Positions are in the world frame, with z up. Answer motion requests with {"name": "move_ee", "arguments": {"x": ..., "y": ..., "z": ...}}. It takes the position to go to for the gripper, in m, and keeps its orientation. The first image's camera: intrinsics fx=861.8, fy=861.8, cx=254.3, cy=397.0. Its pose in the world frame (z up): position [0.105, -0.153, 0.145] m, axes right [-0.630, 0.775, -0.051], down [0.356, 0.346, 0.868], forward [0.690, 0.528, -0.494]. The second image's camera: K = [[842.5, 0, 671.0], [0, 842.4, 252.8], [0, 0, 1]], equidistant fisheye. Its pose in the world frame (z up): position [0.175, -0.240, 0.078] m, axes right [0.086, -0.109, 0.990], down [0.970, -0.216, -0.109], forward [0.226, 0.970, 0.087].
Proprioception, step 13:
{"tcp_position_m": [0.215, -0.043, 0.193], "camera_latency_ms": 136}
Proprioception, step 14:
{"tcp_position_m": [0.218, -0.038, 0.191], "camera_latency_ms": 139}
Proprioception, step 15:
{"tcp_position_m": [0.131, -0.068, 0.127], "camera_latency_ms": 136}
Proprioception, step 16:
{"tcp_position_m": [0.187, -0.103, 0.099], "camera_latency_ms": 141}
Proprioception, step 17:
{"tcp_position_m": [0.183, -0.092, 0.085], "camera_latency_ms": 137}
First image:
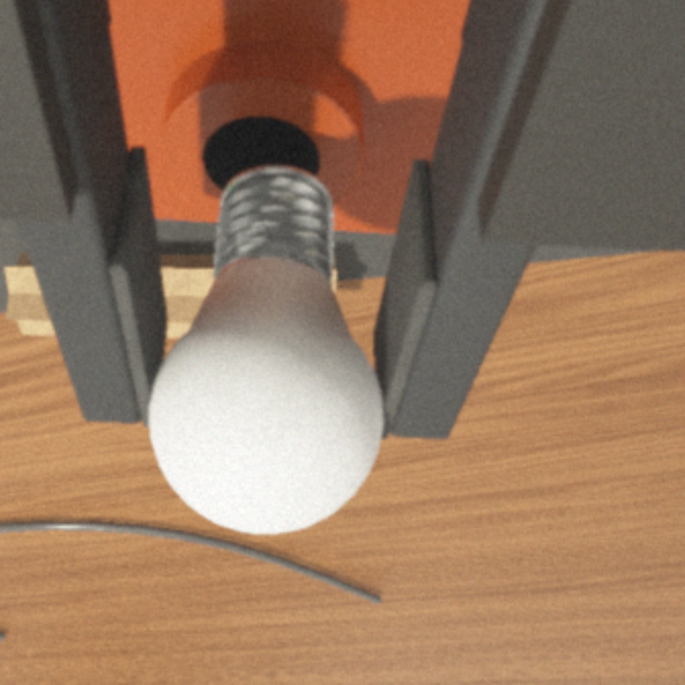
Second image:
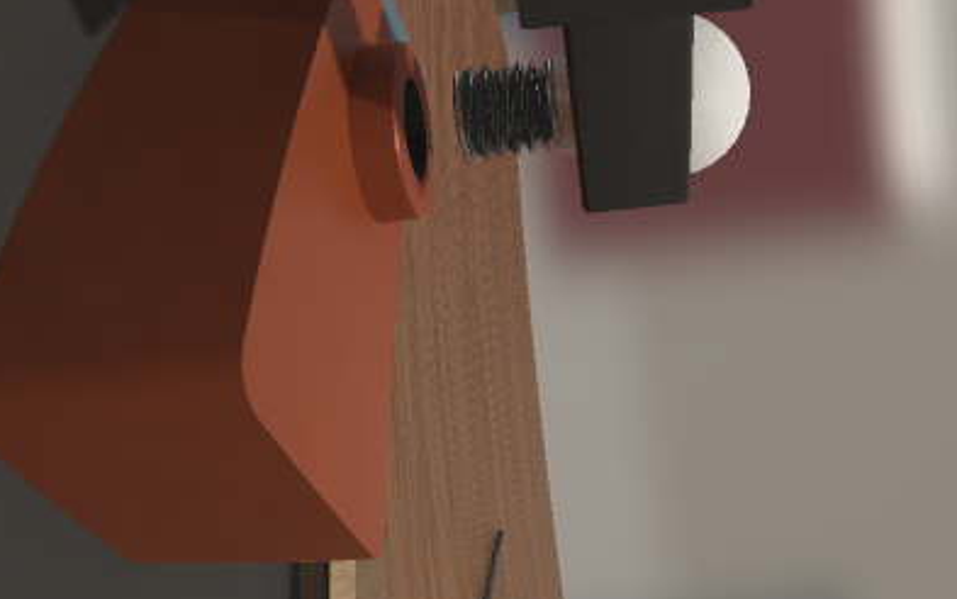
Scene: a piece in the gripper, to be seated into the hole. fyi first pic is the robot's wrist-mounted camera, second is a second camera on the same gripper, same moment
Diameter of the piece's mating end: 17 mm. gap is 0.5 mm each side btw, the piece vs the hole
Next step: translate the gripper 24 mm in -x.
{"name": "move_ee", "arguments": {"x": 0.159, "y": -0.092, "z": 0.085}}
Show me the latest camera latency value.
137 ms
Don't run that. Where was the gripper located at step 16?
[0.187, -0.103, 0.099]
